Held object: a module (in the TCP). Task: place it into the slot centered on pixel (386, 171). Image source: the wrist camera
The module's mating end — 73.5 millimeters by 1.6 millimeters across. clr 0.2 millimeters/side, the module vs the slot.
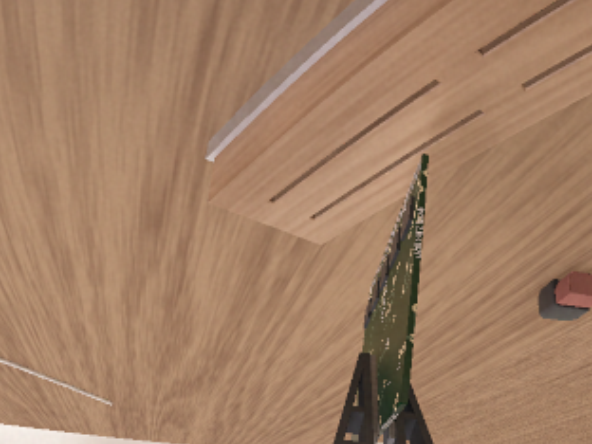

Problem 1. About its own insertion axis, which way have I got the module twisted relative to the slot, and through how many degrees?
Counterclockwise, through 31 degrees.
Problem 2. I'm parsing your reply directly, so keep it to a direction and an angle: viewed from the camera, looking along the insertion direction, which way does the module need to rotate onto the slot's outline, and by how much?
clockwise 31°
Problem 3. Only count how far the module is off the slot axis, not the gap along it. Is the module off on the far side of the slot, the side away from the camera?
Yes
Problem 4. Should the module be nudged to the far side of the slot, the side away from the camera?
No
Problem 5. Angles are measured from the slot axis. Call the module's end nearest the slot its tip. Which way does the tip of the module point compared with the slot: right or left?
Right
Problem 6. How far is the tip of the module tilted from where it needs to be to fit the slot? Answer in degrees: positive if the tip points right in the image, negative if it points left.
+6°
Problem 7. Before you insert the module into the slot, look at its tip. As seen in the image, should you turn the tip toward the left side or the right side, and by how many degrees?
The left side, 6 degrees
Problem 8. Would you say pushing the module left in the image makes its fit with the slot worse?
No
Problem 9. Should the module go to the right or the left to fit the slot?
It should go to the left.
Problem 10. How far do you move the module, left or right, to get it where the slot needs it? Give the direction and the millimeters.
2.1 mm left
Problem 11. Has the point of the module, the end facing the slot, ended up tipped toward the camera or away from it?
Away from it
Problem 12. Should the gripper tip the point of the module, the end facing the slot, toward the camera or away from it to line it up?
Toward the camera
